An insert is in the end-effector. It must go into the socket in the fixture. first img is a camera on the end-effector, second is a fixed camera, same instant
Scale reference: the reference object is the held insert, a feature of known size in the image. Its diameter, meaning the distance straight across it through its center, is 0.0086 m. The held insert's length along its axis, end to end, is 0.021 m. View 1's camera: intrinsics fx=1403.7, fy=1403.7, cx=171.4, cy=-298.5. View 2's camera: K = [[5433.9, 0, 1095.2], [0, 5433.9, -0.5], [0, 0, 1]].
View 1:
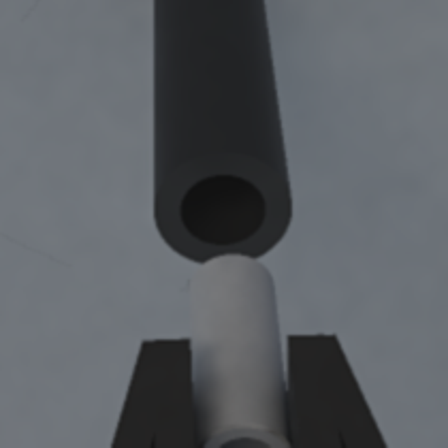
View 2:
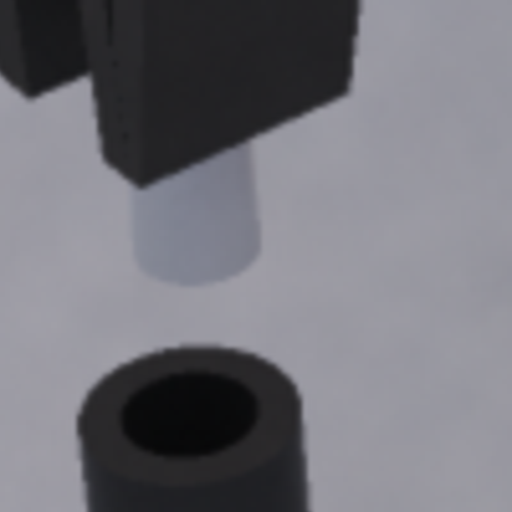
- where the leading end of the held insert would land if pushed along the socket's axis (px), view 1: (225, 197)

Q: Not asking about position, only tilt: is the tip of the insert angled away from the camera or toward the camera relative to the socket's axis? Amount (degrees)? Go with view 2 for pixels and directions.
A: 0°
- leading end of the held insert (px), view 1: (231, 289)

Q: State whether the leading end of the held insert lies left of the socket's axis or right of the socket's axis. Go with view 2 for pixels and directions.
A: right

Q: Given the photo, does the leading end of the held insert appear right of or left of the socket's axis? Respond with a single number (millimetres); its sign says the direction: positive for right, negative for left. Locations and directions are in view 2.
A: 1.6
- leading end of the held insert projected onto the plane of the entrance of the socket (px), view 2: (212, 406)
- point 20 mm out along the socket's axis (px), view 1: (232, 350)
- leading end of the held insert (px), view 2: (197, 247)

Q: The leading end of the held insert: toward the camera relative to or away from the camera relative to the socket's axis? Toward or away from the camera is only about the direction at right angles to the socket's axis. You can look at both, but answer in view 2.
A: away

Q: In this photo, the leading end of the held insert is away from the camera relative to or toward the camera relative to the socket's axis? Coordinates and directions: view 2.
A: away
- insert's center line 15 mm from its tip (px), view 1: (240, 410)
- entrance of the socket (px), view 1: (223, 210)
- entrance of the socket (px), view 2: (189, 414)
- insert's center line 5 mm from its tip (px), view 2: (191, 187)
